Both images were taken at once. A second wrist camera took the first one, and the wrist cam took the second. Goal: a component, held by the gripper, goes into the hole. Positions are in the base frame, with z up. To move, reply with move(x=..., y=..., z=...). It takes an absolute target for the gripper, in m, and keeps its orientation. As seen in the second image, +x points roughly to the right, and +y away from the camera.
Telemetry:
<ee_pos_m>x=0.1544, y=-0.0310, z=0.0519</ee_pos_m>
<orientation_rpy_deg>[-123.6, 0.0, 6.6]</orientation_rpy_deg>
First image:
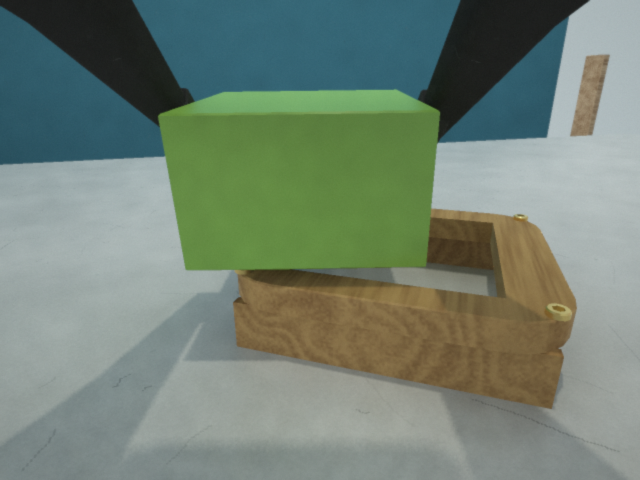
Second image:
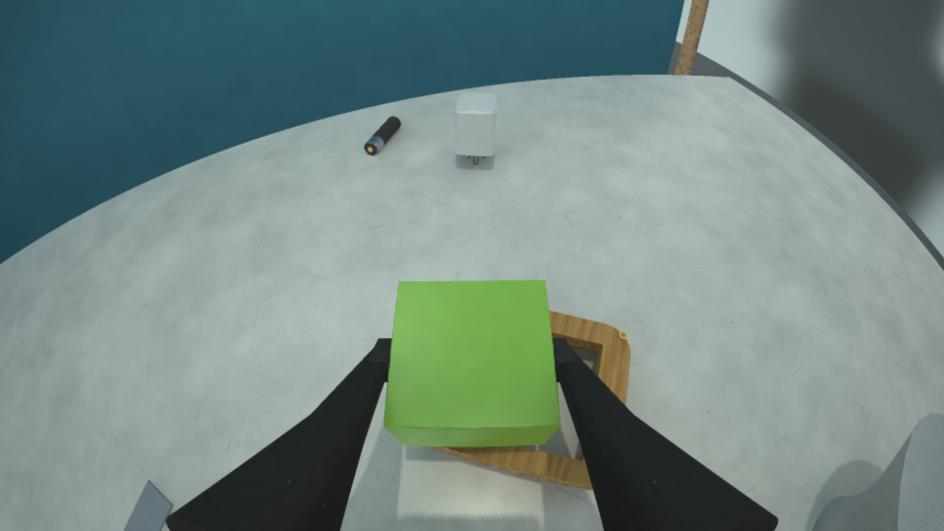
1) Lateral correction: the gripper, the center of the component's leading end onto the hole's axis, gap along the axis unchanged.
move(x=0.1805, y=-0.0272, z=0.0519)
